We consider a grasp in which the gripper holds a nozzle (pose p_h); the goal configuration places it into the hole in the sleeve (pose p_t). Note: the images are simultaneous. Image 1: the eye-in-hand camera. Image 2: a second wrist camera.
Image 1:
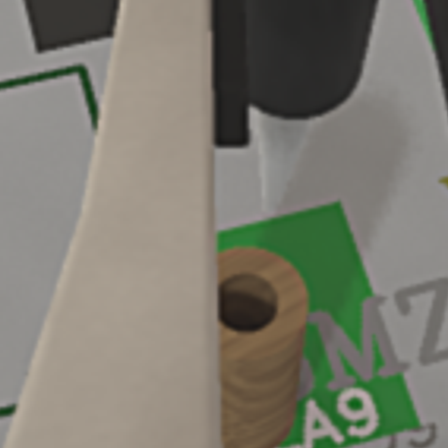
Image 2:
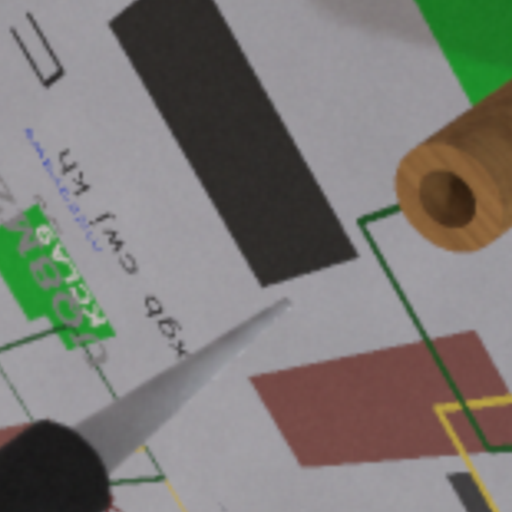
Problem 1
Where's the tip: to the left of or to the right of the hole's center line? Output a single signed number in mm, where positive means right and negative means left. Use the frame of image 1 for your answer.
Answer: 2.3
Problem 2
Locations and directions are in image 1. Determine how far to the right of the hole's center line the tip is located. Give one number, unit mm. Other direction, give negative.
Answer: 2.3
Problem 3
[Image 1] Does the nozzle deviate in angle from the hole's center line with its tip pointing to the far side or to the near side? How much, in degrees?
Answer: far side, 5.2 degrees
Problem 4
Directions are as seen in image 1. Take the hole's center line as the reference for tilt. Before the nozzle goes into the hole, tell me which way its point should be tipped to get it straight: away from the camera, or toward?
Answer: Toward
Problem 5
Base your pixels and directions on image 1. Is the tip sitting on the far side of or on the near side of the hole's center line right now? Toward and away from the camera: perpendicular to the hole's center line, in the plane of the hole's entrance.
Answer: near side
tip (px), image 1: (270, 208)
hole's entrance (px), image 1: (245, 302)
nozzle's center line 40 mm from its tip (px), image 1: (295, 48)
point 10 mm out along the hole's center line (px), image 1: (247, 270)
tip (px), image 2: (286, 302)
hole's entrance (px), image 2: (446, 199)
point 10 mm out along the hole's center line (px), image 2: (393, 238)
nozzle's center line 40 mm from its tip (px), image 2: (58, 475)
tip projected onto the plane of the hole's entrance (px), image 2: (452, 183)
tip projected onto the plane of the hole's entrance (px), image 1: (263, 313)
